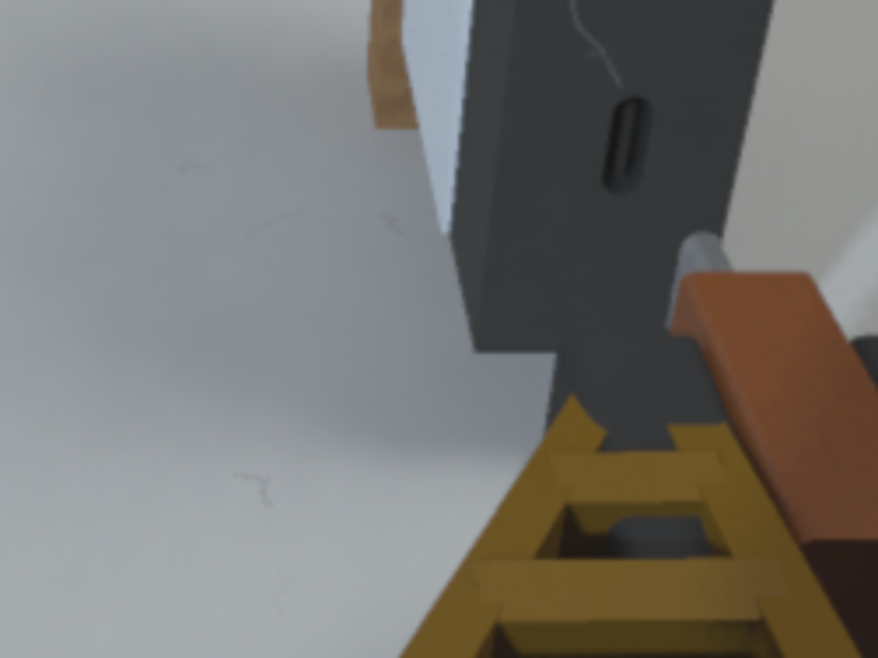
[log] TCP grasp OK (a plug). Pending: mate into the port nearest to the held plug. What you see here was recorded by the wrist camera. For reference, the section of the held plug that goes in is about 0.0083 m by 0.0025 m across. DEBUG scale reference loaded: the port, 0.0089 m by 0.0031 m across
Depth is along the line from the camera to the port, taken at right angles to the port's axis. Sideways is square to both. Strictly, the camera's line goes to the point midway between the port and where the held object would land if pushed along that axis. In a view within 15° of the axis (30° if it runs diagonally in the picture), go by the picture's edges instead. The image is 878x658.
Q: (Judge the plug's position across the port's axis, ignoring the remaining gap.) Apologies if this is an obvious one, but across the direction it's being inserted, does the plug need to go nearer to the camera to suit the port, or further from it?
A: further
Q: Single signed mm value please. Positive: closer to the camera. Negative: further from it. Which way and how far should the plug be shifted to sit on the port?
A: -1.8
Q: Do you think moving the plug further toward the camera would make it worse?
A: Yes
